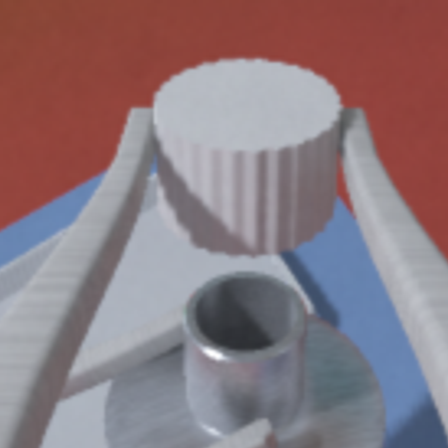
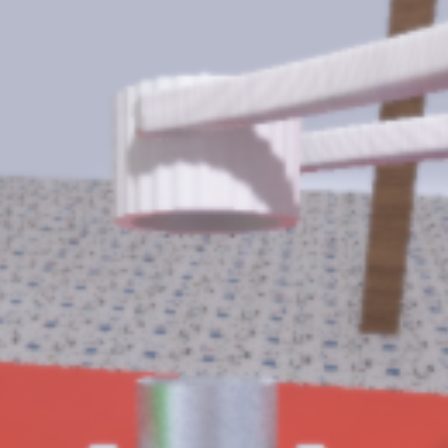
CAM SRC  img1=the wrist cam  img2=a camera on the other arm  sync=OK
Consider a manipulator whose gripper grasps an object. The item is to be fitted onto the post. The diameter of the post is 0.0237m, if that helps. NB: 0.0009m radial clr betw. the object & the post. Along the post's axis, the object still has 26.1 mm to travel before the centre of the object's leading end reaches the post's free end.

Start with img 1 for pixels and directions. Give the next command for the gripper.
It's lined up and straight, so push it straight on.
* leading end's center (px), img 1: (247, 198)
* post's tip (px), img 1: (245, 312)
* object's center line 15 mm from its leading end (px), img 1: (247, 125)
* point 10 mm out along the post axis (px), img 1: (245, 270)
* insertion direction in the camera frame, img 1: [-0.01, 0.91, 0.41]
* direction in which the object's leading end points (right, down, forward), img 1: [-0.01, 0.91, 0.41]
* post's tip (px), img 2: (206, 378)
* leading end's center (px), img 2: (206, 223)
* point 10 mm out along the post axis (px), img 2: (206, 319)
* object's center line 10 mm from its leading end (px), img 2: (206, 163)
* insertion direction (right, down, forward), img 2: [0.00, 1.00, 0.00]
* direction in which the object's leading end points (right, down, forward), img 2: [0.00, 1.00, 0.00]
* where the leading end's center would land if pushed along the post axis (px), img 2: (206, 378)
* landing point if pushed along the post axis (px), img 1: (246, 311)
